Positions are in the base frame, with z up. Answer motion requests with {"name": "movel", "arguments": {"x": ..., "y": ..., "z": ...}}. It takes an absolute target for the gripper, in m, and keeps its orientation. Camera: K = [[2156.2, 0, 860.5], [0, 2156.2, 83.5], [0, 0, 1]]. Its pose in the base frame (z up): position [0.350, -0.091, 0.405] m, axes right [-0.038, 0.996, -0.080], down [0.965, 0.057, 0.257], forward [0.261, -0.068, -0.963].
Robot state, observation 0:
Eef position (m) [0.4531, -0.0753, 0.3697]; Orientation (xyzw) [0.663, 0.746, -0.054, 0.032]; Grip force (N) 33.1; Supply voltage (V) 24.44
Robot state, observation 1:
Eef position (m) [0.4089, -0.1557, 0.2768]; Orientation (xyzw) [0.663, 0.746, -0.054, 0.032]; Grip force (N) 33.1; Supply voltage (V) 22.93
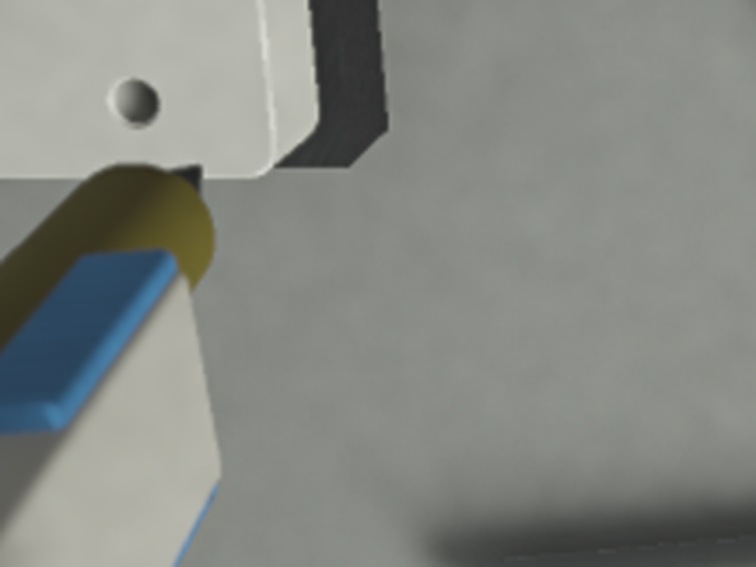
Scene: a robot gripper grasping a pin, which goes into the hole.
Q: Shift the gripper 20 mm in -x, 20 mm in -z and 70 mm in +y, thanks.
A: {"name": "movel", "arguments": {"x": 0.3889, "y": -0.0857, "z": 0.2568}}
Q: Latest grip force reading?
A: 33.1 N
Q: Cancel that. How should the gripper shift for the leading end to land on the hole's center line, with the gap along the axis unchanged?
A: {"name": "movel", "arguments": {"x": 0.4102, "y": -0.1706, "z": 0.2768}}
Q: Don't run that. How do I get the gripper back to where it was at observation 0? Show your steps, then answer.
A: Now at [0.4089, -0.1557, 0.2768]
Move by [0.0442, 0.0804, 0.0929]
x: 0.4089 + 0.0442 = 0.4531
y: -0.1557 + 0.0804 = -0.0753
z: 0.2768 + 0.0929 = 0.3697
=> {"name": "movel", "arguments": {"x": 0.4531, "y": -0.0753, "z": 0.3697}}
